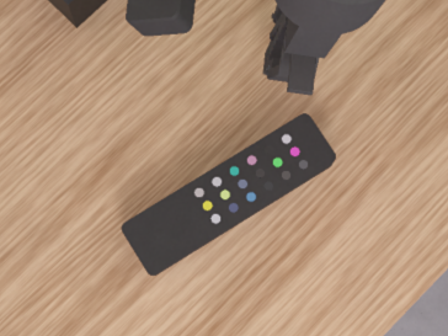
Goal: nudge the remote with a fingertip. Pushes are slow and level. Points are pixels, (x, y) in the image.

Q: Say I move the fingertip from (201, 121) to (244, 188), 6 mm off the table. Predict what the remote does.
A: It slides, and turns clockwise by about 25° (seen from above).
